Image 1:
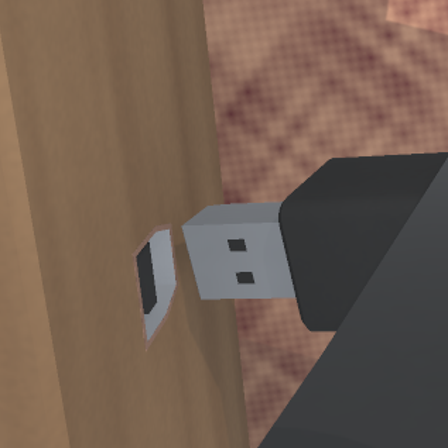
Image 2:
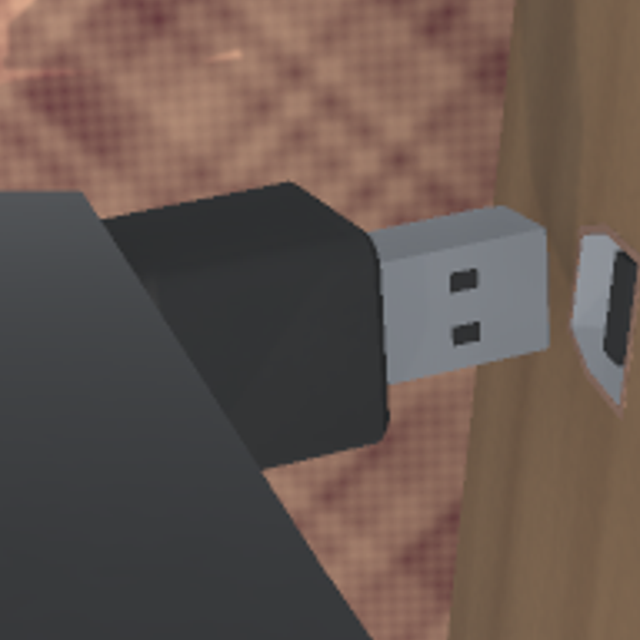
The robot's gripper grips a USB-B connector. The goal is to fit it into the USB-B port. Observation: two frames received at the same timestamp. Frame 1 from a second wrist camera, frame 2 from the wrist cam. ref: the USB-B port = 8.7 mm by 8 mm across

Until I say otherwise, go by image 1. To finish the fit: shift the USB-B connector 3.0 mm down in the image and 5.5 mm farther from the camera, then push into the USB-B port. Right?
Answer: Not yet. That move goes the wrong way. Tilt the USB-B connector's rear end 17° farther from the camera, pivoting on its tip. Shift the USB-B connector 3.0 mm down in the image and 5.5 mm closer to the camera. Then push it straight in.
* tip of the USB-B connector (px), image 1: x=210, y=245
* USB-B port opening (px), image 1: x=157, y=277
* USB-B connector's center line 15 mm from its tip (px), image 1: x=345, y=240
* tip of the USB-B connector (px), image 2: x=515, y=267
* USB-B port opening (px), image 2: x=602, y=307
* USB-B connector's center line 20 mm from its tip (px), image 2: x=217, y=332
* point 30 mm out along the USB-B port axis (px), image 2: x=88, y=293
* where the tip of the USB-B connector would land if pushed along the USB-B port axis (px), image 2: x=564, y=268
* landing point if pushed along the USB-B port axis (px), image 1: x=180, y=246

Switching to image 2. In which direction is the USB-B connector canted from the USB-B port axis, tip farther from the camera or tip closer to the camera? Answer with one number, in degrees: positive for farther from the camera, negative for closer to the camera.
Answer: 11

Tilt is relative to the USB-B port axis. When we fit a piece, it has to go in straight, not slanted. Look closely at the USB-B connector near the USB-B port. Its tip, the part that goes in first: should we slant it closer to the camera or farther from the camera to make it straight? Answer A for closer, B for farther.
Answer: A

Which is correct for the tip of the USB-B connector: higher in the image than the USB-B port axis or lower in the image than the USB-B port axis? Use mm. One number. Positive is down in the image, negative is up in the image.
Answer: -2.3

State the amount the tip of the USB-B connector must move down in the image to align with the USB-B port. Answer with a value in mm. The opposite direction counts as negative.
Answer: 2.3
